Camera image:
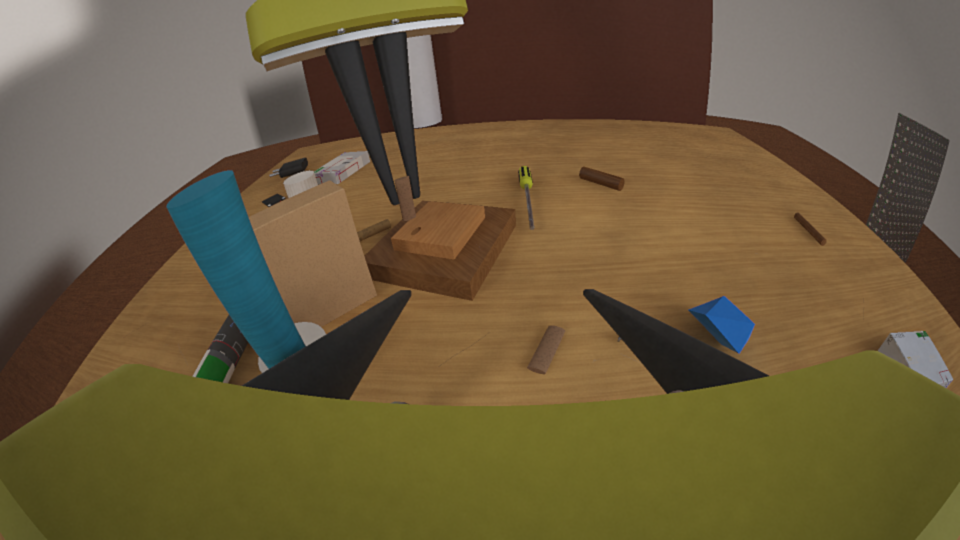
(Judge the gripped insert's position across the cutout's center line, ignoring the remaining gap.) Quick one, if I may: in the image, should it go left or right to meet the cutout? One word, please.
right
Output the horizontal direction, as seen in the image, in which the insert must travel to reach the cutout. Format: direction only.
right
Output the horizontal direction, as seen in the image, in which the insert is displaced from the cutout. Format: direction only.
left
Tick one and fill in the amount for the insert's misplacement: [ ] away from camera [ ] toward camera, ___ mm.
Away from camera, 6.2 mm
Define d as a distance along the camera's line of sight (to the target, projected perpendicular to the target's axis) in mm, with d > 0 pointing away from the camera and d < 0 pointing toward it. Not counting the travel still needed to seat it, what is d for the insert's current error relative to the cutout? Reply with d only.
6.2
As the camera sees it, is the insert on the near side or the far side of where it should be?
the far side
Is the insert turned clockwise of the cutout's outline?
Yes.
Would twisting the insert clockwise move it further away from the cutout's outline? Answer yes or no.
Yes
